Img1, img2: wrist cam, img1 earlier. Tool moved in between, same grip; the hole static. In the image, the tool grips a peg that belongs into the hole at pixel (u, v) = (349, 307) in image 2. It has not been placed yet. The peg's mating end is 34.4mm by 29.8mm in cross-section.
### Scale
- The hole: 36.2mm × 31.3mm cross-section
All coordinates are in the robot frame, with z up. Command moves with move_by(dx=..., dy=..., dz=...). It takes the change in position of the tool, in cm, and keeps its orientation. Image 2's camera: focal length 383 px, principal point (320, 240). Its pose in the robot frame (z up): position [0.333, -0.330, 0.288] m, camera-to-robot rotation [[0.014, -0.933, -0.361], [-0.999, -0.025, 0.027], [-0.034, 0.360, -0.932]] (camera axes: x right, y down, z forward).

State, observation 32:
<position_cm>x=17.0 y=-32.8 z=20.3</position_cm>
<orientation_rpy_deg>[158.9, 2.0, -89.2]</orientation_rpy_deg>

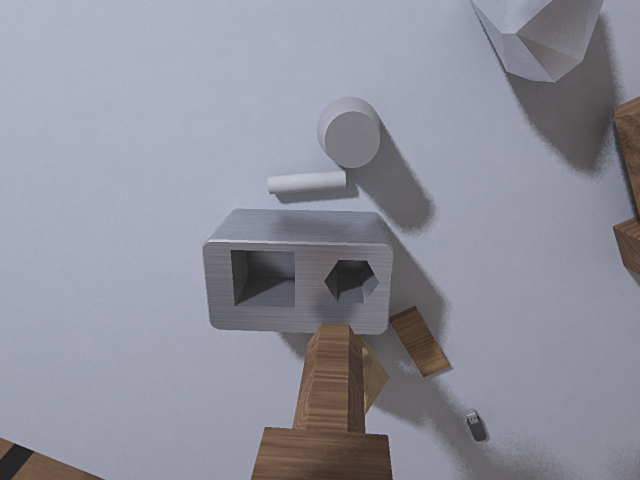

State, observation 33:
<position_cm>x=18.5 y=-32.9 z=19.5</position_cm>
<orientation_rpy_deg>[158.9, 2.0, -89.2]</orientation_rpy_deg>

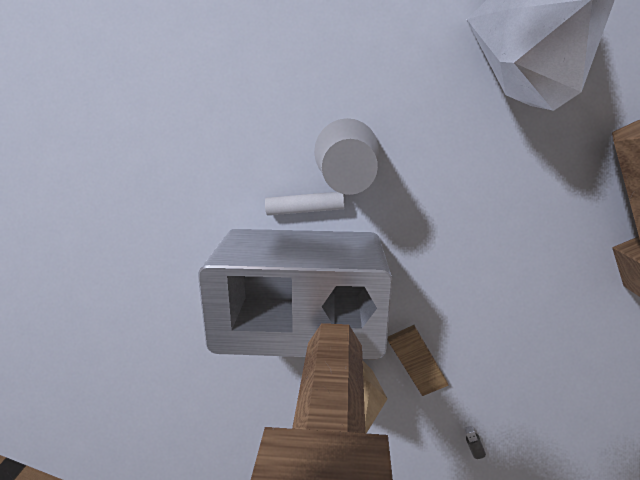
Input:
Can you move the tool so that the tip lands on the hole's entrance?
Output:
move_by(dx=1.9, dy=-0.9, dz=-1.3)

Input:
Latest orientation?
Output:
[158.9, 2.0, -89.2]
